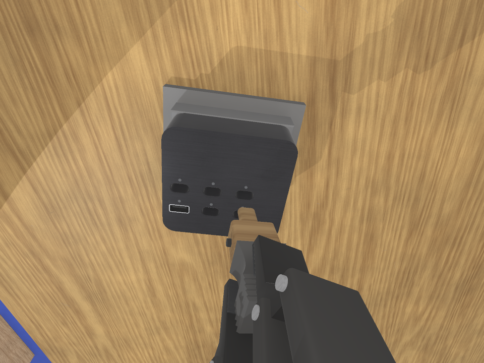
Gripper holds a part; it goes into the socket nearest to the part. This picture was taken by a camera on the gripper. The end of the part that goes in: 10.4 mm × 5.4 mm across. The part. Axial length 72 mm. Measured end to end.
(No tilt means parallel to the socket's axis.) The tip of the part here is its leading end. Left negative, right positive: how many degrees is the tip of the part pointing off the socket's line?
-7°
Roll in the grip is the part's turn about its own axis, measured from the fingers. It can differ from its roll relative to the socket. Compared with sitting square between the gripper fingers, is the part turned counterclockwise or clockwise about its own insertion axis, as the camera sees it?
Counterclockwise
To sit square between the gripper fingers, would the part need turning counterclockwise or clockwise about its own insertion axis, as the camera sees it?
Clockwise
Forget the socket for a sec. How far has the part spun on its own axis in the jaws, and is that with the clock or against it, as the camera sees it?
14 degrees against the clock
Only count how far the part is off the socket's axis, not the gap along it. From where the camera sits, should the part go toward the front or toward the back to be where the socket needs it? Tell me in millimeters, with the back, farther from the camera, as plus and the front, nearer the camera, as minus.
+1.3 mm
